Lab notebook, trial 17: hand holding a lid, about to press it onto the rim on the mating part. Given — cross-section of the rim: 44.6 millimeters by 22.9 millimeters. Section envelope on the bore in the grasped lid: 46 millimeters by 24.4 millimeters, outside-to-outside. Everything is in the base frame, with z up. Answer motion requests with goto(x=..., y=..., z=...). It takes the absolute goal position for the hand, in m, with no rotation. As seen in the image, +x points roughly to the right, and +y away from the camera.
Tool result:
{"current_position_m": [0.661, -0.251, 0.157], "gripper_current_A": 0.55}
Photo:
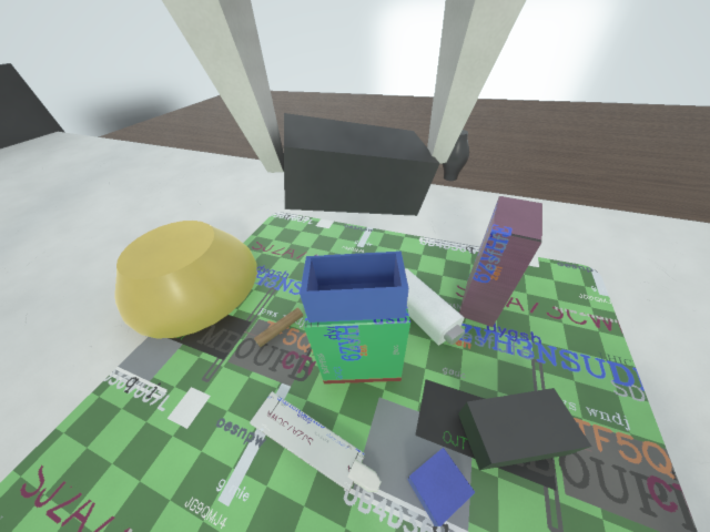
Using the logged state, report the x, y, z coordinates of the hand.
[0.661, -0.251, 0.157]

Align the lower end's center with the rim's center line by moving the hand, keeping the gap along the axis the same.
goto(x=0.659, y=-0.263, z=0.157)

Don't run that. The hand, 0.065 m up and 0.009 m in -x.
goto(x=0.652, y=-0.251, z=0.222)
